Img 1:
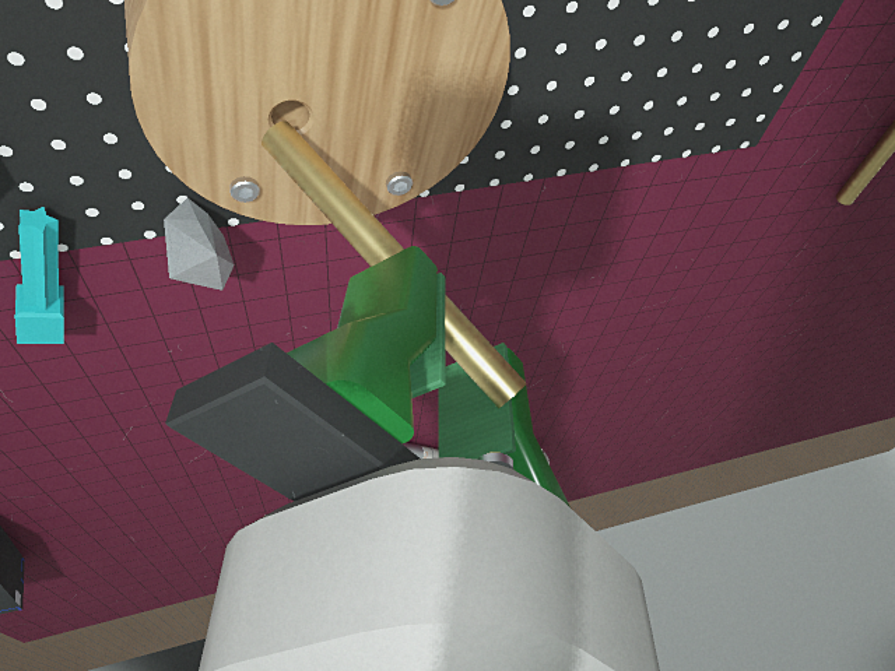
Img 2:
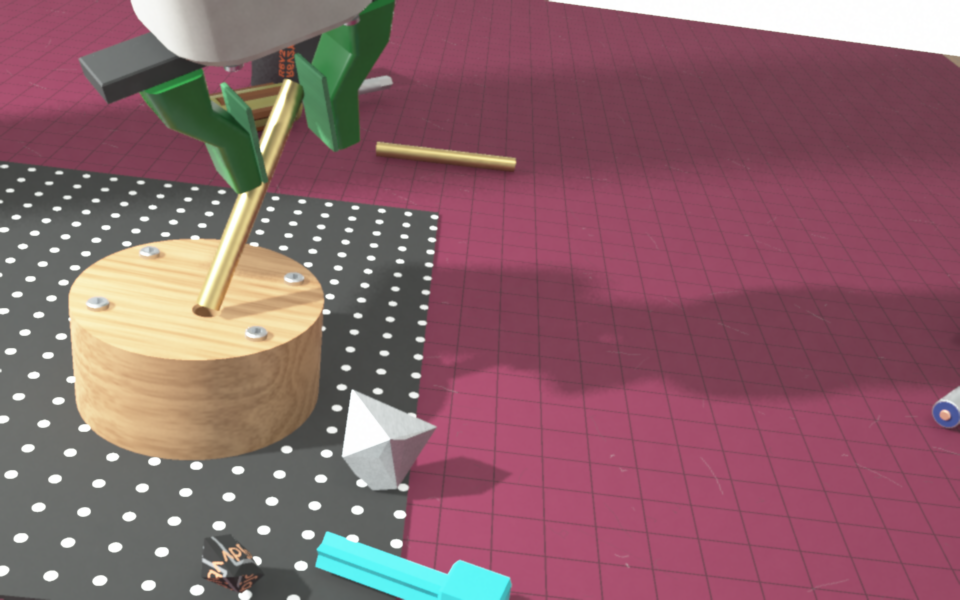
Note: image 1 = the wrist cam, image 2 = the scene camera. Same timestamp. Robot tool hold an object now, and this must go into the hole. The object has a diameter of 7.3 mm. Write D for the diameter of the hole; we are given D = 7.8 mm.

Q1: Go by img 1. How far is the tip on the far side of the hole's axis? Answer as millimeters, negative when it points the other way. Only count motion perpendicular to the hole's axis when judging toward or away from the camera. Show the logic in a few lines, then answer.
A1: Img 1: tip at (276, 134), hole at (291, 119)
Img 2: tip at (207, 306), hole at (207, 309)
Let g be the gap along the axis, d the offset away from img 1's camera, and s the offset to the right in img 1
s ≈ -3.8 mm
In img 1 it looks 2.4 mm out along the axis: 0.64 g + 0.77 d + 0.02 s = 2.4
In img 2 it looks 0.9 mm out along the axis: 0.87 g - 0.08 d + 0.5 s = 0.9
Solving: g = 3.3 mm, d = 0.5 mm
So: 0.5

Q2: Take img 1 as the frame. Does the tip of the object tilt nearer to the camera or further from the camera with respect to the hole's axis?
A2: nearer

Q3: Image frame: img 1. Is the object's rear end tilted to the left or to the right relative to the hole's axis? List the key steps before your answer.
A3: Tip at (276, 134)
50 mm back along its center line: (439, 314)
If it were straight, that would be at (322, 334)
The difference has a component of 124.3 px to the right
At about 5.52 px/mm, that's 124.3 / 5.52 = 22.5 mm
Its rear end leans asin(22.5 / 50) = 27° that way, so its tip points to the left
So: right

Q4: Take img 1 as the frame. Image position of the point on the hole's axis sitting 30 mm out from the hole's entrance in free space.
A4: (318, 225)

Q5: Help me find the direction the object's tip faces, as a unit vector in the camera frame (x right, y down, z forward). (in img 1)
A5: [-0.67, -0.74, 0.11]

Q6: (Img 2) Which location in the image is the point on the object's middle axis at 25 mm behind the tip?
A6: (238, 228)

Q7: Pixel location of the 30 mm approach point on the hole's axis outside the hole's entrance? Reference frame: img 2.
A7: (207, 219)

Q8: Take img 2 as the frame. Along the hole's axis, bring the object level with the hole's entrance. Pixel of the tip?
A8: (207, 315)

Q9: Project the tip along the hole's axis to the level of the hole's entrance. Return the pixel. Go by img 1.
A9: (273, 124)

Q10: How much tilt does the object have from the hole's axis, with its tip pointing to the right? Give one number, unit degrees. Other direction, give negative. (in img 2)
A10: -21

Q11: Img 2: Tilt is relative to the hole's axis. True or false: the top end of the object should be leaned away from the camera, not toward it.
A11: False

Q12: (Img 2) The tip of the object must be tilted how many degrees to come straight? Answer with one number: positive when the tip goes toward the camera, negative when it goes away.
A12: -25°
